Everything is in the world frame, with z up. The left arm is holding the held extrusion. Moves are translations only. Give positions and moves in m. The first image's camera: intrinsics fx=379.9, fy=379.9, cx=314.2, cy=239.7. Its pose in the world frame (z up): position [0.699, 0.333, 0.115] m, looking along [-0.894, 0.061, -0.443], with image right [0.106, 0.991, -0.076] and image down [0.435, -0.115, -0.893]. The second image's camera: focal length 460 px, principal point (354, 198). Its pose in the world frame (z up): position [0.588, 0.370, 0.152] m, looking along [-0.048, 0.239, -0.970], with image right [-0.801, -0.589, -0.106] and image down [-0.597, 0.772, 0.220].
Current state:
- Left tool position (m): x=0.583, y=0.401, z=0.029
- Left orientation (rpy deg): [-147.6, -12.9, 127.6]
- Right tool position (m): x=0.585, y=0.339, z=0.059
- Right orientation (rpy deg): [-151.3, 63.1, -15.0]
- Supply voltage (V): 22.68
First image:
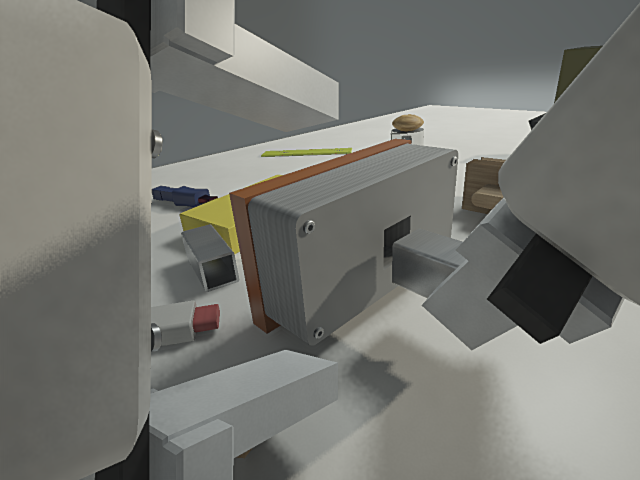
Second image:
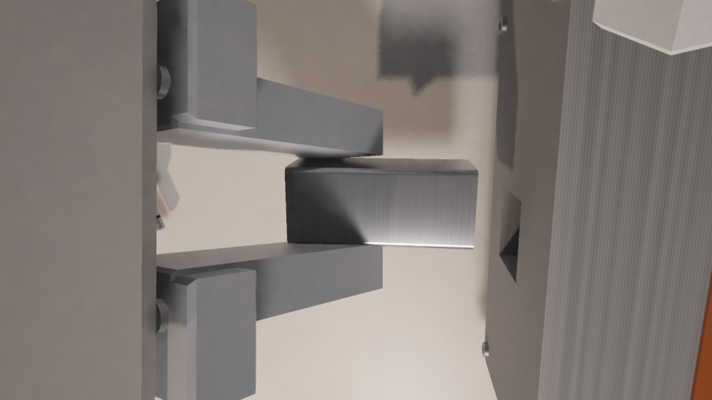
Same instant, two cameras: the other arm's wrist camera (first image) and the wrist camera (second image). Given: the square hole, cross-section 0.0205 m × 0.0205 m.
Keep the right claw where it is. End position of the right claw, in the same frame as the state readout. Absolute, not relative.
x=0.585, y=0.339, z=0.059
